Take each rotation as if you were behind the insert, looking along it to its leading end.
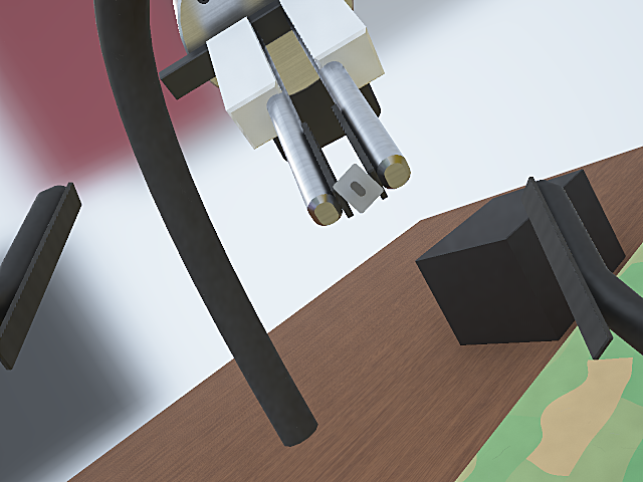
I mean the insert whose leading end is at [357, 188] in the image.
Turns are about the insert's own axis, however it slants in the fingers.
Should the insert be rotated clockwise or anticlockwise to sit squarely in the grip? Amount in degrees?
anticlockwise, 18°

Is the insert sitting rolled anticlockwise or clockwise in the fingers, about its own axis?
clockwise
